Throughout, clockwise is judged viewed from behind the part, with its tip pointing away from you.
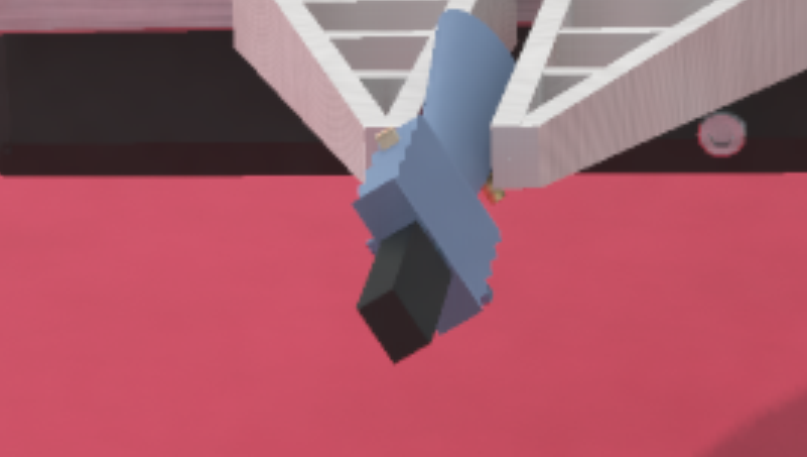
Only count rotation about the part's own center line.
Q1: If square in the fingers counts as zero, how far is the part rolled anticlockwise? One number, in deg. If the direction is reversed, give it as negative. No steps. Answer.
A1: -30.6

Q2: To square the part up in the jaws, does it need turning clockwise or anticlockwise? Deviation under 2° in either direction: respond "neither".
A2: anticlockwise
